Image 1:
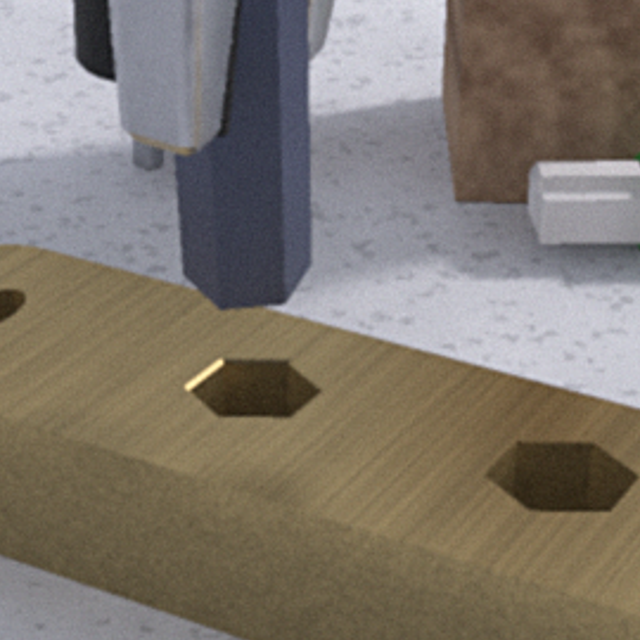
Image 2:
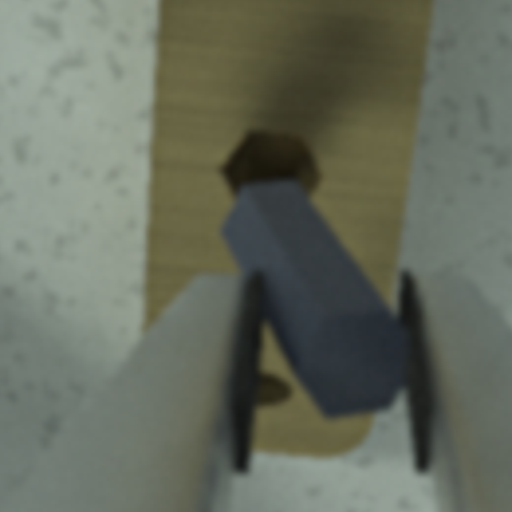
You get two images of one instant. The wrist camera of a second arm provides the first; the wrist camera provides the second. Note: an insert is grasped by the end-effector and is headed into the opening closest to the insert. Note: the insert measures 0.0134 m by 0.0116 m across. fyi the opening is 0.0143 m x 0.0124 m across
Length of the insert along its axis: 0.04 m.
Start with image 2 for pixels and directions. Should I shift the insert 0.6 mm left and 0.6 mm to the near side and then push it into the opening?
No. Swing the insert's rear end 15 deg left and 7 deg to the far side, pivoting on its leading end. Twist it 6 deg clockwise, as seen from its rear end. Then make that move, and push it straight in.
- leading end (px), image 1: (247, 269)
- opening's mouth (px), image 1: (255, 387)
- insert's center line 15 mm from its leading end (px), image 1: (242, 156)
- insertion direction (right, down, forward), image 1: [-0.02, 0.88, 0.48]
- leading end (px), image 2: (270, 225)
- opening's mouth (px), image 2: (271, 175)
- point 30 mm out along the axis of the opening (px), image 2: (258, 281)
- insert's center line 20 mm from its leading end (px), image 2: (309, 287)
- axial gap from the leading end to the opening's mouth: 14.0 mm
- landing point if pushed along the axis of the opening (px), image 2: (276, 180)
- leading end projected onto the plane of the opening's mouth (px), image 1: (247, 388)
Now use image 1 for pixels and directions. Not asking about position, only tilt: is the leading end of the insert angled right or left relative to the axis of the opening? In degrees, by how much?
right, 2 deg
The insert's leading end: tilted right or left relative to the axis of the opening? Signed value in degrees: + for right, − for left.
2
